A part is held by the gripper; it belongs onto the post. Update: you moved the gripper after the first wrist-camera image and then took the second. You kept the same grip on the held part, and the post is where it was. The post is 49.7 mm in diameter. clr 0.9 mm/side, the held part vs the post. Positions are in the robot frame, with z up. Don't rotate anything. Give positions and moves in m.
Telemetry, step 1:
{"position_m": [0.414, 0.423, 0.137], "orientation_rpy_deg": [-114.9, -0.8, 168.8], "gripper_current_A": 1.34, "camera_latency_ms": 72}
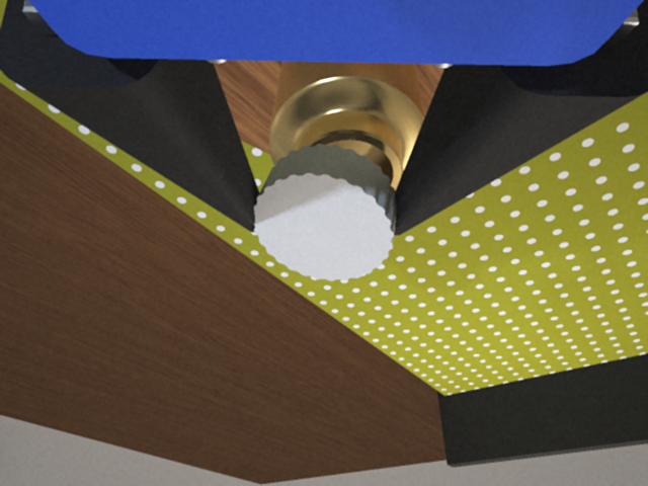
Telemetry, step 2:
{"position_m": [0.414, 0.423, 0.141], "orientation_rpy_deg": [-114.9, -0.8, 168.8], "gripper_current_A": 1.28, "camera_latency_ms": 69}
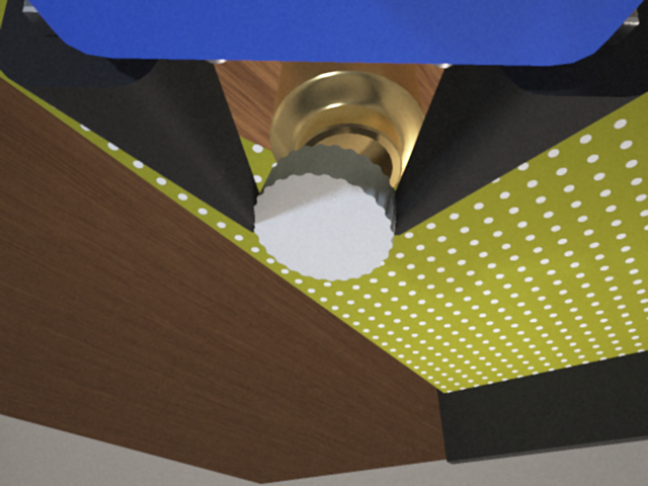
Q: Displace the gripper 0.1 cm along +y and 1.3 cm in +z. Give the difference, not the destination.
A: [0.000, 0.001, 0.013]

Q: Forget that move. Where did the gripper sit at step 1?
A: [0.414, 0.423, 0.137]

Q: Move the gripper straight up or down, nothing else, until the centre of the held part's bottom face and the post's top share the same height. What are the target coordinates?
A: [0.414, 0.423, 0.117]
